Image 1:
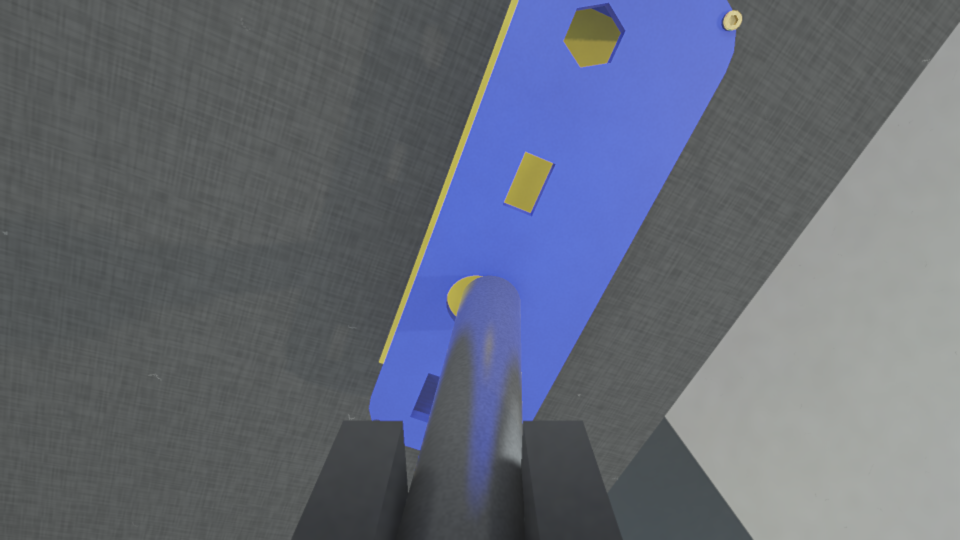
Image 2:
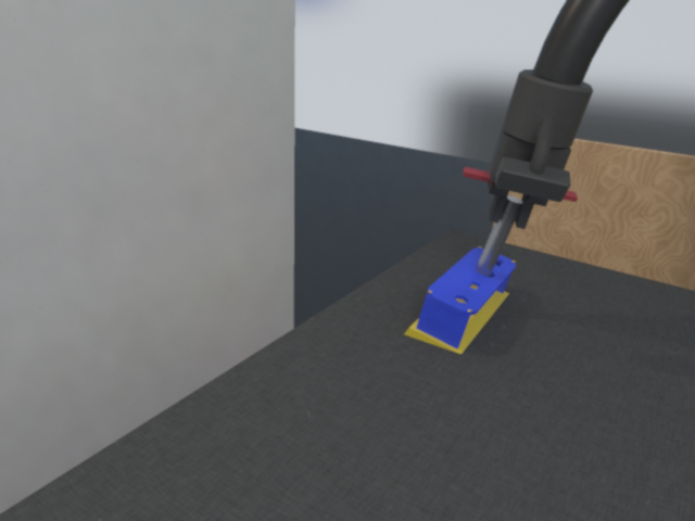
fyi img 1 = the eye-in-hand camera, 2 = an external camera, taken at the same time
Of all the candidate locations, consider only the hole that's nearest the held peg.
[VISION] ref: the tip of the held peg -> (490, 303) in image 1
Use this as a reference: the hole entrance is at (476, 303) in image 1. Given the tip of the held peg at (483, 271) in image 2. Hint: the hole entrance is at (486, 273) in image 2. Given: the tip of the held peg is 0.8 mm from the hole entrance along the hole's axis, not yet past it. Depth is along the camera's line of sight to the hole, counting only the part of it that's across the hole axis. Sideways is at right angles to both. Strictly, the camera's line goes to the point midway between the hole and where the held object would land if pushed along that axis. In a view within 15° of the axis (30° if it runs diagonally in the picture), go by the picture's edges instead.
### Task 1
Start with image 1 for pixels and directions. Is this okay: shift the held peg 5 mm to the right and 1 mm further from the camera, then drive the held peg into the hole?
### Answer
Not yet. That move goes the wrong way. Tilt the held peg's back end 4 degrees to the right, pivoting on its tip. Move the held peg 5 mm to the left and 1 mm further from the camera. Then guide it straight in.
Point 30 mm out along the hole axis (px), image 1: (473, 354)
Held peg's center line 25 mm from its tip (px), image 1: (485, 344)
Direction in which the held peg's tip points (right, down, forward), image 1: [0.08, -0.38, 0.92]
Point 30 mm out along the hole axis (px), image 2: (494, 251)
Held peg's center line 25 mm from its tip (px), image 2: (491, 253)
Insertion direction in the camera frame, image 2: [-0.19, 0.85, 0.48]
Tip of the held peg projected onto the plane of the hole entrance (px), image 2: (482, 272)
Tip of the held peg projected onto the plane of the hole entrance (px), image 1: (490, 302)
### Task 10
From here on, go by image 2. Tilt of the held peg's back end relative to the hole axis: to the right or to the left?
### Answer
Right
